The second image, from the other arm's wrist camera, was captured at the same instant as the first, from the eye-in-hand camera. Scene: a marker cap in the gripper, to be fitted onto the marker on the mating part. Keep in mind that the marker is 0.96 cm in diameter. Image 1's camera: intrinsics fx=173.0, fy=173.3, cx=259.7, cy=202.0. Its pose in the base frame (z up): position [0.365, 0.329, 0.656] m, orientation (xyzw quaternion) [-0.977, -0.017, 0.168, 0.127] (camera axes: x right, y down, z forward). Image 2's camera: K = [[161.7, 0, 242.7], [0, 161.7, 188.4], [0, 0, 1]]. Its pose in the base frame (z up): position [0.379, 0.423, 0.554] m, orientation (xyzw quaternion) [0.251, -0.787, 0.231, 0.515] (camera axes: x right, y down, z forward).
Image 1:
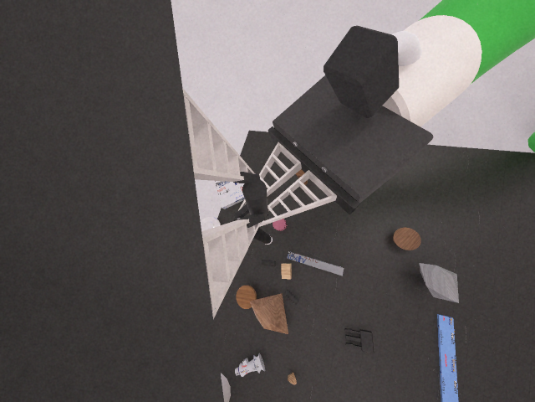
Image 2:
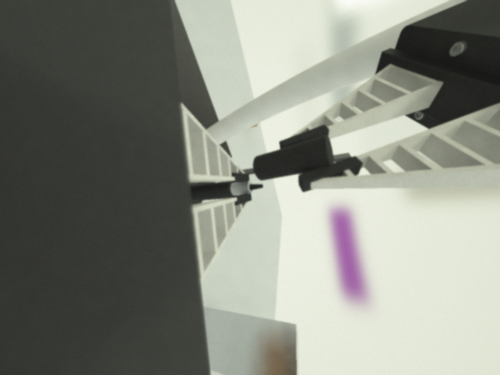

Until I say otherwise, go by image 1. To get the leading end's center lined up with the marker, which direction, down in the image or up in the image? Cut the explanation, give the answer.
down

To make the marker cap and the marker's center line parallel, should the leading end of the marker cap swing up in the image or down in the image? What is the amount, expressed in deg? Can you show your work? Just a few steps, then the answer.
Leading end at (259, 211)
30 mm back along its center line: (255, 193)
If it were straight, that would be at (246, 198)
The difference has a component of 3.9 px up in the image
At about 1.49 px/mm, that's 3.9 / 1.49 = 2.6 mm
Its back end leans asin(2.6 / 30) = 5° that way, so its leading end points down in the image
Final answer: 5° up

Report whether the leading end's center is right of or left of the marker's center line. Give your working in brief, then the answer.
Leading end at (259, 211), marker at (235, 220)
Gap along the axis ≈ 7.0 mm
Pushed straight on, it lands at (261, 213)
Its miss has a component of 25.8 px right
Scale that way ≈ 1.15 px/mm
Offset = 25.8 / 1.15 = 22.4 mm
Final answer: right

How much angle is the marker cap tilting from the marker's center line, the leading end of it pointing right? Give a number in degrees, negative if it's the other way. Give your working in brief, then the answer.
Leading end at (259, 211)
30 mm back along its center line: (255, 193)
If it were straight, that would be at (246, 198)
The difference has a component of 8.4 px right
At about 1.54 px/mm, that's 8.4 / 1.54 = 5.5 mm
Its back end leans asin(5.5 / 30) = 11° that way, so its leading end points left
Final answer: -11
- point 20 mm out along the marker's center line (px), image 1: (224, 213)
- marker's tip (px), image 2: (262, 185)
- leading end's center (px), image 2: (259, 168)
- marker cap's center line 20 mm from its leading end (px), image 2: (293, 160)
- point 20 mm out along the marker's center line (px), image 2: (291, 182)
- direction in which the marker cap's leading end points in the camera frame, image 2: [-0.77, 0.12, 0.62]
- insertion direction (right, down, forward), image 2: [-0.89, 0.09, 0.45]
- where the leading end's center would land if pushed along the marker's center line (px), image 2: (248, 170)

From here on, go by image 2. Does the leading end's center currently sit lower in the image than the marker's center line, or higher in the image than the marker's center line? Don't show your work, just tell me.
higher
